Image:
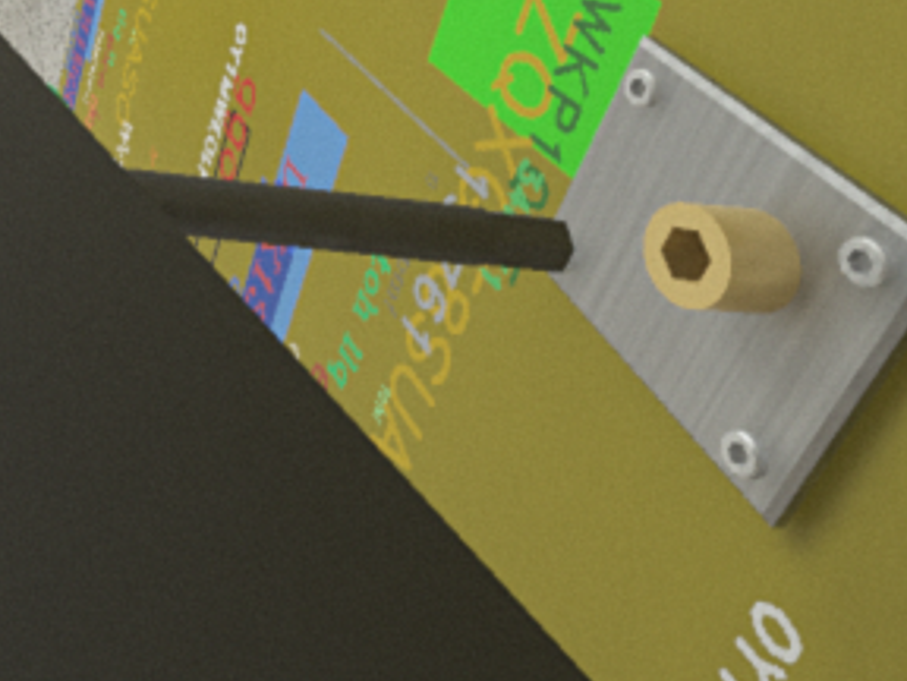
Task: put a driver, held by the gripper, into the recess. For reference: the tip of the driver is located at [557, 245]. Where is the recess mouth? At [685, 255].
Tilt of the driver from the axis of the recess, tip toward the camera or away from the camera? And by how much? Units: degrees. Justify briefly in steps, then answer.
If it were straight, the driver would be seen about 51° from end-on
It's seen about 53° from end-on
Its rear end leans 53 - 51 = 2° away from the camera, so its tip points toward the camera
Final answer: 2° toward
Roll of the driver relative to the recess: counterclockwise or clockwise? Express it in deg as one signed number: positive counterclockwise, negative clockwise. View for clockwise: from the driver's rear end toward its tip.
0
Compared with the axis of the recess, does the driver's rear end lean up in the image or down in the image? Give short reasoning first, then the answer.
Tip at [557, 245]
30 mm back along its center line: [317, 219]
If it were straight, that would be at [322, 227]
The difference has a component of 7.9 px up in the image
At about 8.93 px/mm, that's 7.9 / 8.93 = 0.9 mm
Its rear end leans asin(0.9 / 30) = 2° that way, so its tip points down in the image
Final answer: up
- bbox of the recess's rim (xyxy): [661, 226, 710, 284]
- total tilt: 3°
